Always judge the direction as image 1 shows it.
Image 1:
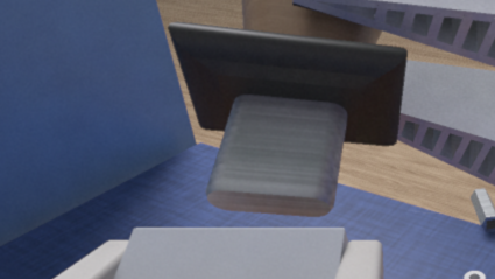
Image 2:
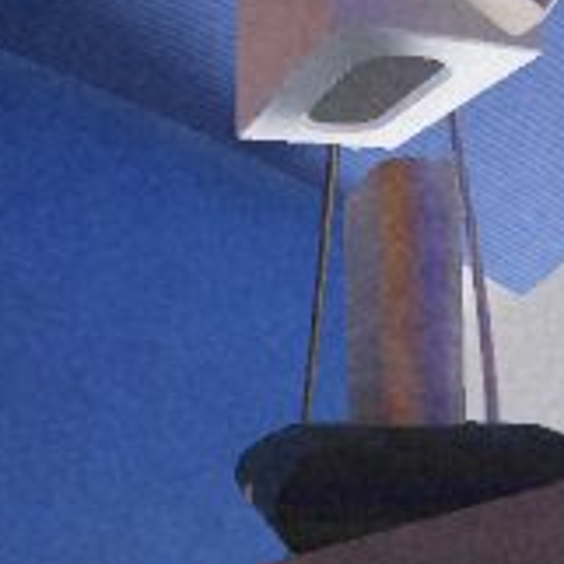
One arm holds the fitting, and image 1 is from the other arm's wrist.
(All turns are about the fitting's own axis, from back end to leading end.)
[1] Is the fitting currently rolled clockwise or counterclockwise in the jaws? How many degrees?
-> 8.3° counterclockwise

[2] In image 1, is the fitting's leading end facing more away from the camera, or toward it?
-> Toward
